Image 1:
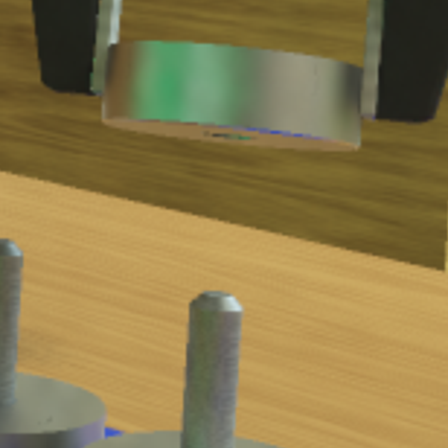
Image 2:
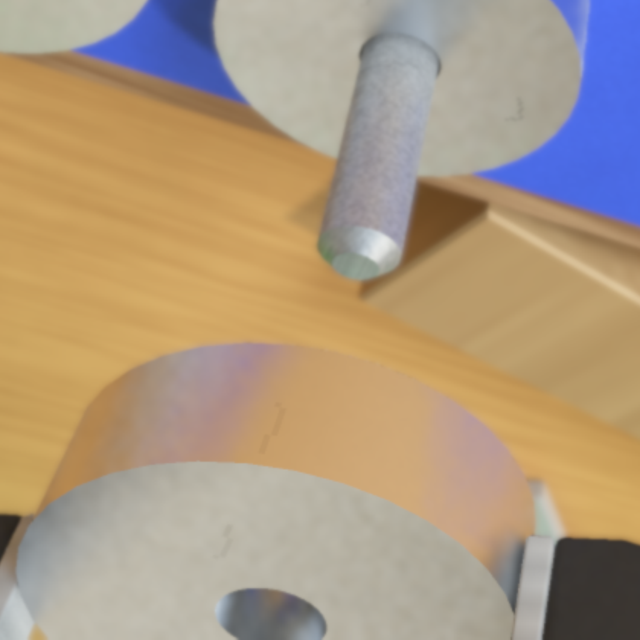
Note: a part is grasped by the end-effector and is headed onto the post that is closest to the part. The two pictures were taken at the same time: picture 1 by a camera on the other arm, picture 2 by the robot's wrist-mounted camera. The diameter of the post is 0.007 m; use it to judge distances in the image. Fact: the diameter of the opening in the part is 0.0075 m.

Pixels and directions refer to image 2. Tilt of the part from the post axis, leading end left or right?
Right
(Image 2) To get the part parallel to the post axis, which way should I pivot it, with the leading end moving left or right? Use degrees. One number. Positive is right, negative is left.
-4
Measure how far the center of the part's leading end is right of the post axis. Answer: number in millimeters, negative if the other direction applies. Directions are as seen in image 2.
0.2
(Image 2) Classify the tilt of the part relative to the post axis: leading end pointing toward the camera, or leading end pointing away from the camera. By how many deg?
Away, 10°
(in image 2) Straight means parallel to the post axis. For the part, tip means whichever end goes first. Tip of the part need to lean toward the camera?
Yes
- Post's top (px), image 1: (216, 293)
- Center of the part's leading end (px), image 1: (228, 136)
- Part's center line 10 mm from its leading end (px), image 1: (235, 60)
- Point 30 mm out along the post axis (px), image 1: (231, 66)
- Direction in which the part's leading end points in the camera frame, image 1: [-0.11, 0.98, -0.14]
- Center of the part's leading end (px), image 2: (308, 499)
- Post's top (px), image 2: (355, 266)
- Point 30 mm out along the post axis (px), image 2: (278, 620)
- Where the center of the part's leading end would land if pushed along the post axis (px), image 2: (358, 266)
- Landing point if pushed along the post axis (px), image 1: (218, 294)
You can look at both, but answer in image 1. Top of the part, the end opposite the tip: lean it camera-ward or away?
Camera-ward
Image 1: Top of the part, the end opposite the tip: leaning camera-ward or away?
Away
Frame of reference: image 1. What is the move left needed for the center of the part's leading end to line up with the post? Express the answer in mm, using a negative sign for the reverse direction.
0.2
